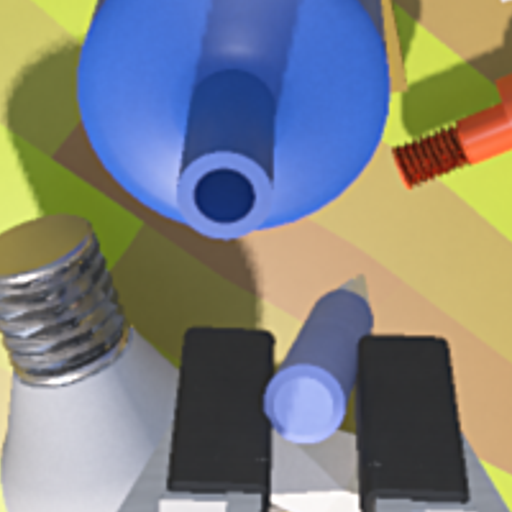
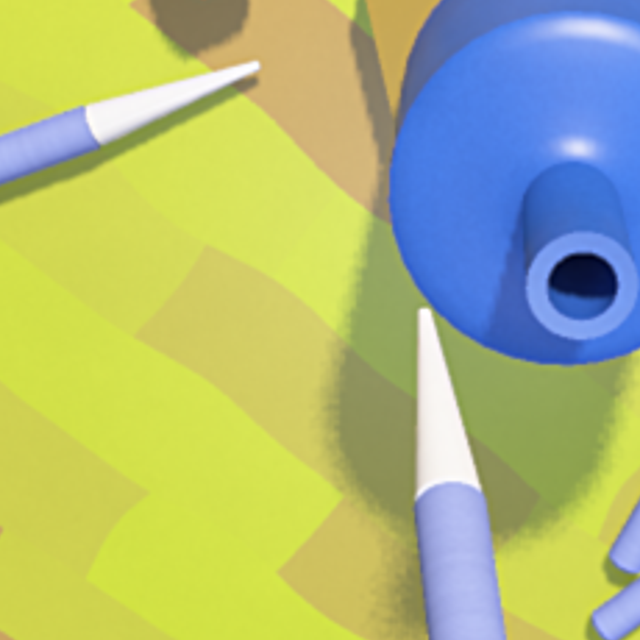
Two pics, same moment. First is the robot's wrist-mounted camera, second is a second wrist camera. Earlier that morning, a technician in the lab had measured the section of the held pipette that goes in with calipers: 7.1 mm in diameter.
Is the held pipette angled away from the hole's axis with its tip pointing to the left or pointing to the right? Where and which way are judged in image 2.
Left
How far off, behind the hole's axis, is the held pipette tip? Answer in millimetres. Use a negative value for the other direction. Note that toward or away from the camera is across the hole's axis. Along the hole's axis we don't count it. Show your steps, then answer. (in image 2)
Image 2: tip at (424, 313), hole at (582, 286)
Image 1: tip at (360, 278), hole at (224, 196)
Let g be the gap along the axis, d the offset away from image 2's camera, and s the offset to the right in image 2
s ≈ -19.2 mm
In image 2 it looks 0.0 mm out along the axis: 0.33 g + 0.94 d + 0.11 s = 0.0
In image 1 it looks 9.5 mm out along the axis: 0.44 g - 0.88 d + 0.14 s = 9.5
Solving: g = 18.9 mm, d = -4.4 mm
Answer: -4.4
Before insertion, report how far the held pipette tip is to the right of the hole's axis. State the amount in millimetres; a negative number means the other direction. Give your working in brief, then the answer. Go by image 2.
Tip at (424, 313), hole at (582, 286)
Gap along the axis ≈ 18.9 mm
Pushed straight in, it lands at (427, 260)
Its miss has a component of 153.2 px to the left
Scale that way ≈ 7.97 px/mm
Offset = 153.2 / 7.97 = 19.2 mm
Answer: -19.2
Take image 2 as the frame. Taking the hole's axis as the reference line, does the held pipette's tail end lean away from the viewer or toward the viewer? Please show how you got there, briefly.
If it were straight, the held pipette would be seen about 20° from end-on
It's seen about 40° from end-on
Its tail end leans 40 - 20 = 20° away from the viewer, so its tip points toward the viewer
Answer: Away
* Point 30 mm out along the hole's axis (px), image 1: (214, 297)
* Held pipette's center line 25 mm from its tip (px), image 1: (346, 311)
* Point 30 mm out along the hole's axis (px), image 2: (596, 376)
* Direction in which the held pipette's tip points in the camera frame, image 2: [-0.10, -0.75, 0.65]
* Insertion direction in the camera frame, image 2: [0.00, -0.49, 0.87]
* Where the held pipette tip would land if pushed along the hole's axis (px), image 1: (357, 216)
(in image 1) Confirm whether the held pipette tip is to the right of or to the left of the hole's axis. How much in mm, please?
19.5 mm right
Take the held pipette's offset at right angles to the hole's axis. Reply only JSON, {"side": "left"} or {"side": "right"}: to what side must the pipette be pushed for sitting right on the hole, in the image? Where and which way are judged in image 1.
{"side": "left"}
